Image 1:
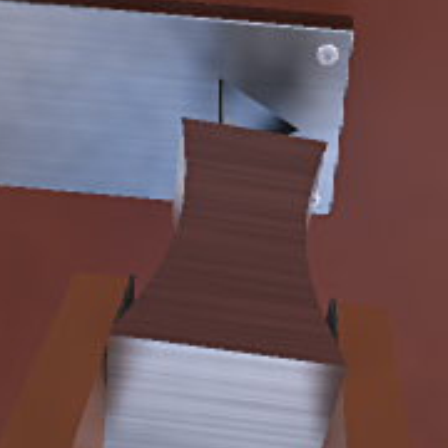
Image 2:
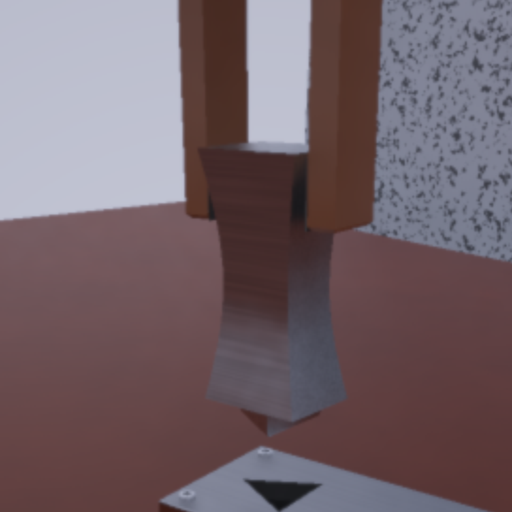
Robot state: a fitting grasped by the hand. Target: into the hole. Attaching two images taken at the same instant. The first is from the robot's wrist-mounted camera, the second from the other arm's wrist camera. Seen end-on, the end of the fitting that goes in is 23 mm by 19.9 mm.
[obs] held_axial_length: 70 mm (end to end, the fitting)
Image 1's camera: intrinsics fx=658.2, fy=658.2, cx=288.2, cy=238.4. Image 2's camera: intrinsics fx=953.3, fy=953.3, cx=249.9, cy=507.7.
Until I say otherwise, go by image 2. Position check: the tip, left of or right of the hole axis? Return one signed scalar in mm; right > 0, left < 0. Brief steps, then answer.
Tip at x=276, y=421, hole at x=281, y=491
Gap along the axis ≈ 20.4 mm
Pushed straight in, it lands at x=273, y=488
Its miss has a component of 8.5 px left
Scale that way ≈ 3.55 px/mm
Offset = 8.5 / 3.55 = 2.4 mm
So: -2.4

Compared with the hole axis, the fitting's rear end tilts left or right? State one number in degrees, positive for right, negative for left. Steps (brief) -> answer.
Tip at x=276, y=421
50 mm back along its center line: x=276, y=232
If it were straight, that would be at x=283, y=233
The difference has a component of 7.4 px left
At about 3.99 px/mm, that's 7.4 / 3.99 = 1.9 mm
Its rear end leans asin(1.9 / 50) = 2° that way, so its tip points right
So: -2

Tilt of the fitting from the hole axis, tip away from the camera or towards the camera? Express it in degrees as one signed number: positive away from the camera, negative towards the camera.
-1

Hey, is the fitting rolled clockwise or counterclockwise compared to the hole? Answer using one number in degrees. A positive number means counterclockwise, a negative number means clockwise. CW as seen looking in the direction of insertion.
-6

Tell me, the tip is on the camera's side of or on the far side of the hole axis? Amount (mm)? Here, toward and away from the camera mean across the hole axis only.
1.6 mm to the far side

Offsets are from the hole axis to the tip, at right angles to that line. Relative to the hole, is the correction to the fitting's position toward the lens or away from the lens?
Toward the lens
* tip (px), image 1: x=248, y=165
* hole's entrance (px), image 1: x=245, y=125
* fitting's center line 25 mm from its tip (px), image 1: x=241, y=228
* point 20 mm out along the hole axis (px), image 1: x=236, y=163
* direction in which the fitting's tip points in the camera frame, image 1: [0.01, -0.57, 0.82]
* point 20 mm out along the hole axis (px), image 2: x=284, y=424
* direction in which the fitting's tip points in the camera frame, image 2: [0.01, 0.91, 0.42]
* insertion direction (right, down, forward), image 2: [-0.03, 0.90, 0.44]
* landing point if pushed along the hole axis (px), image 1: x=257, y=126
